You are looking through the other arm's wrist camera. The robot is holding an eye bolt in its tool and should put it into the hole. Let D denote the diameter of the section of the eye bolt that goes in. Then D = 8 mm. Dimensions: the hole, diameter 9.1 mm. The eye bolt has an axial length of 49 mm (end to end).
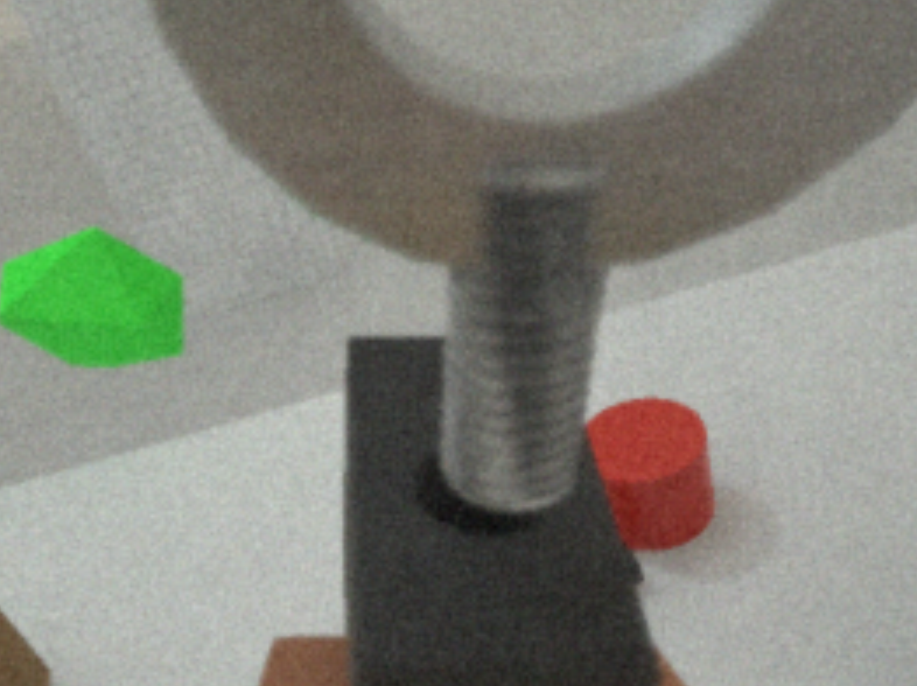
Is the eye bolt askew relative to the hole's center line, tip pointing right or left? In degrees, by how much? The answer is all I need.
Right, 3°
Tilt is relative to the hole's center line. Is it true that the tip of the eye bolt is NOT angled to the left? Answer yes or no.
yes
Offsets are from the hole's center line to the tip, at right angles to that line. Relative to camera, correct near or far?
Far
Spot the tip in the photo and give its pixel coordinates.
(508, 468)
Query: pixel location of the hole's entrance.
(483, 487)
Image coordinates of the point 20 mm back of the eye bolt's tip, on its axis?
(538, 143)
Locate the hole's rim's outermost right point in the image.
(553, 498)
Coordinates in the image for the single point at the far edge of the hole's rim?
(490, 443)
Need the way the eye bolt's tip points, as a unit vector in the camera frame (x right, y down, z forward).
[0.05, 0.75, 0.66]
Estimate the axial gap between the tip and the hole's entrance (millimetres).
5.0 mm
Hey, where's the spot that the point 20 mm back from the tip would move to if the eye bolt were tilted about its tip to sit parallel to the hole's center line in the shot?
(562, 143)
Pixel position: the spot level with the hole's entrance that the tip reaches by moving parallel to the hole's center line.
(498, 527)
